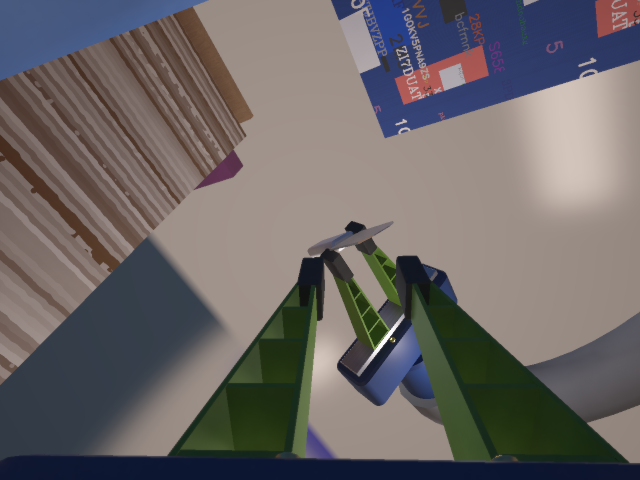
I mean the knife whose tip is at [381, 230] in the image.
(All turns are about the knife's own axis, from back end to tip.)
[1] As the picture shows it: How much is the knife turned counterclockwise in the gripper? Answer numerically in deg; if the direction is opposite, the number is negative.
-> -17
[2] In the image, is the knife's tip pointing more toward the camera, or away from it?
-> Toward
